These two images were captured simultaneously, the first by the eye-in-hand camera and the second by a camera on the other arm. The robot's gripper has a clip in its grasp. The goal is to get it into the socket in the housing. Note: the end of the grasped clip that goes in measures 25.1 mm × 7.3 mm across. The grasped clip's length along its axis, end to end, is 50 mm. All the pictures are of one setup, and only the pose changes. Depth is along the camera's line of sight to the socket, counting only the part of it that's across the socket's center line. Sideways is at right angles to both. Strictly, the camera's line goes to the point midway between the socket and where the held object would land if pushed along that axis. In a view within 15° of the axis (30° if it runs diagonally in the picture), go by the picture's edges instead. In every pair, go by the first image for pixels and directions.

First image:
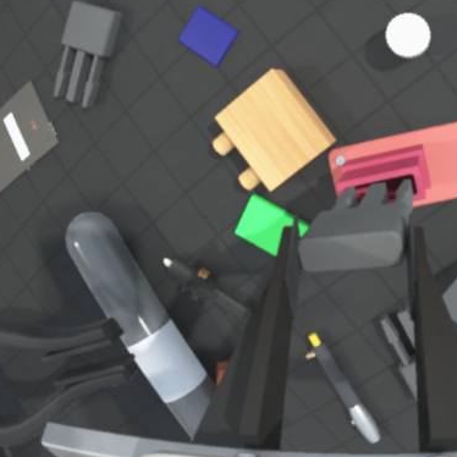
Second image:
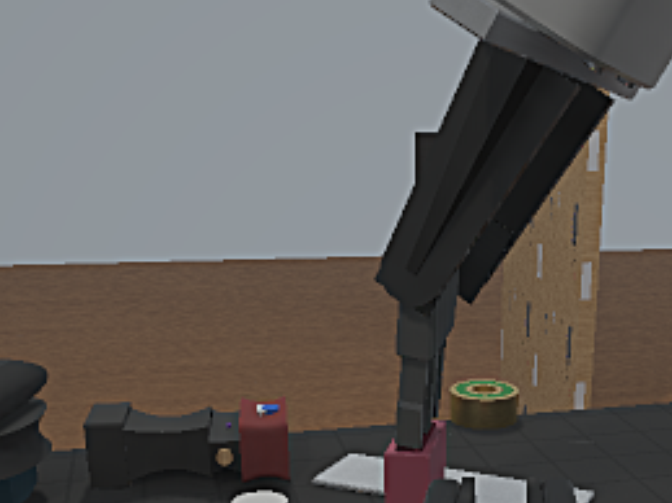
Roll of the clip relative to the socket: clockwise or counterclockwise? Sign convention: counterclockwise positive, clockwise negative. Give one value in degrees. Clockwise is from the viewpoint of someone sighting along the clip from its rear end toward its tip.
-4
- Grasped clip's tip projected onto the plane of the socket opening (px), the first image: (380, 191)

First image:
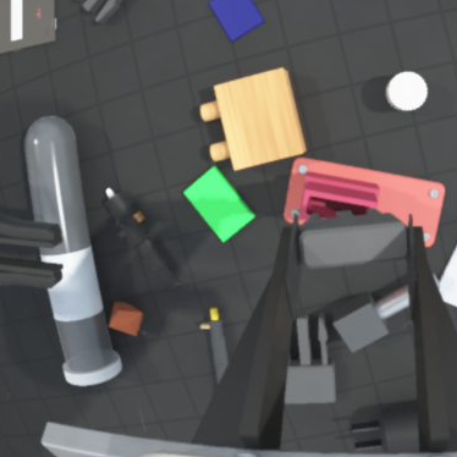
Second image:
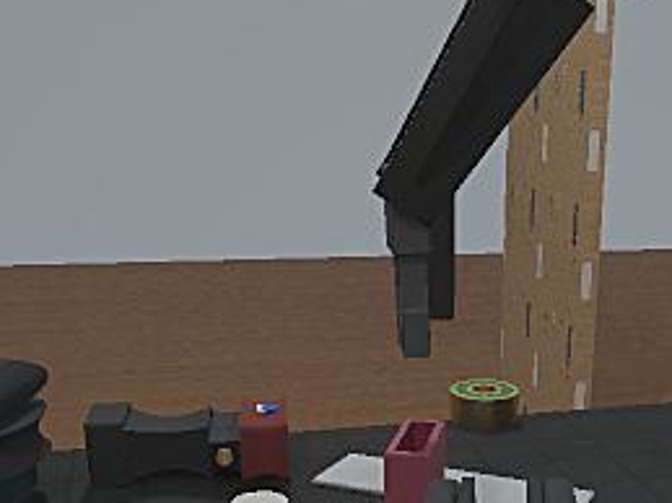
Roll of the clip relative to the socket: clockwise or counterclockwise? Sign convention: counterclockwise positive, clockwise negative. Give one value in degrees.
15
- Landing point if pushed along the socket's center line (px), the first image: (344, 209)

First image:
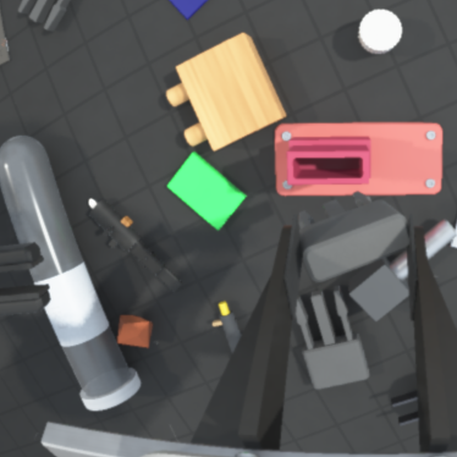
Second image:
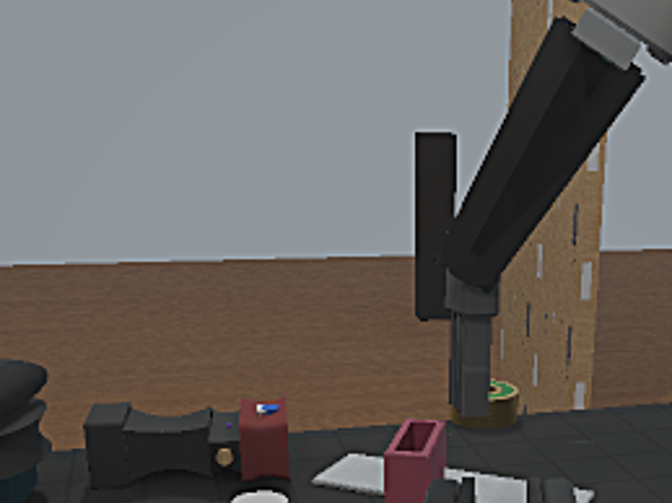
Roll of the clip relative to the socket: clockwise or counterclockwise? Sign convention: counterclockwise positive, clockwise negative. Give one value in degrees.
18
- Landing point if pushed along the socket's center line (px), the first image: (332, 206)

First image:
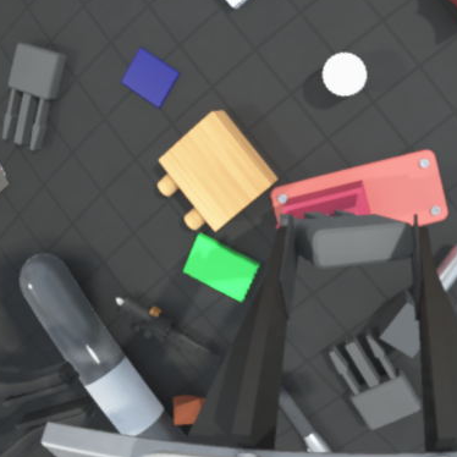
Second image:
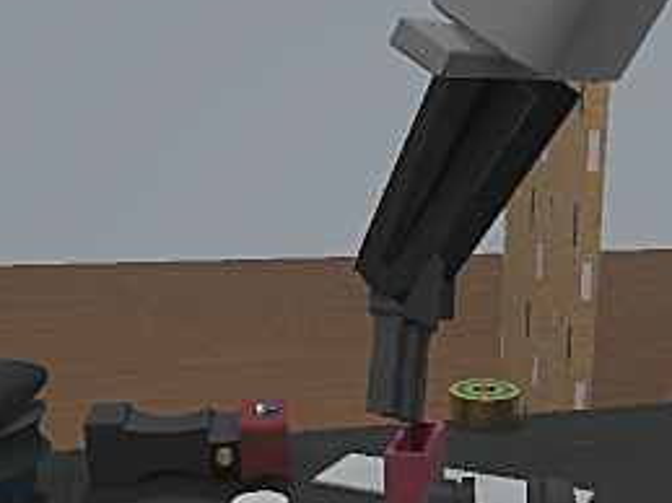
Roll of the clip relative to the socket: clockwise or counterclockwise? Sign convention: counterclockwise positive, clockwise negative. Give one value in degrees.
-14
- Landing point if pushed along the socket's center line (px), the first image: (312, 218)

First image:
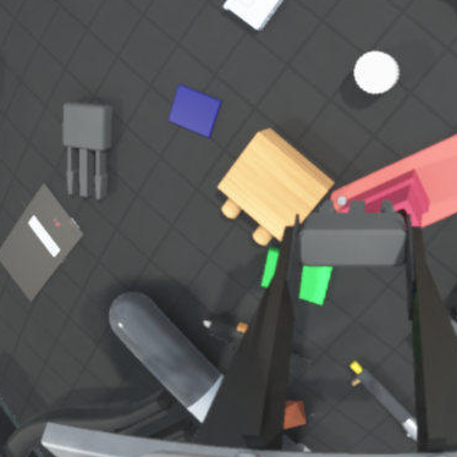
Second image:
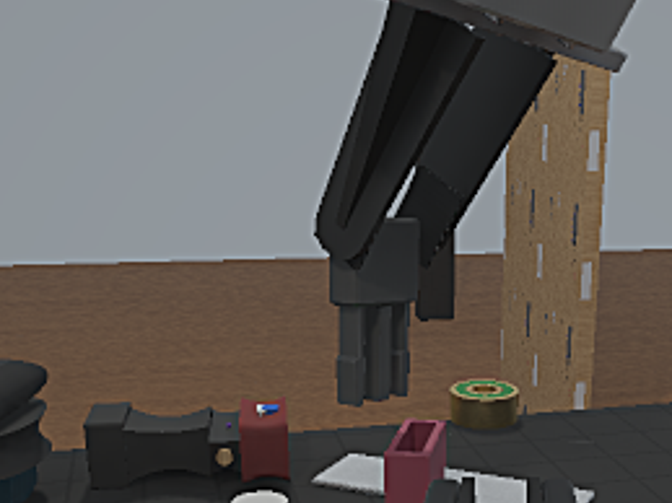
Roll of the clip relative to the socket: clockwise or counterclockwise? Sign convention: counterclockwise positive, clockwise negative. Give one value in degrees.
-26
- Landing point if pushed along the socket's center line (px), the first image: (362, 202)
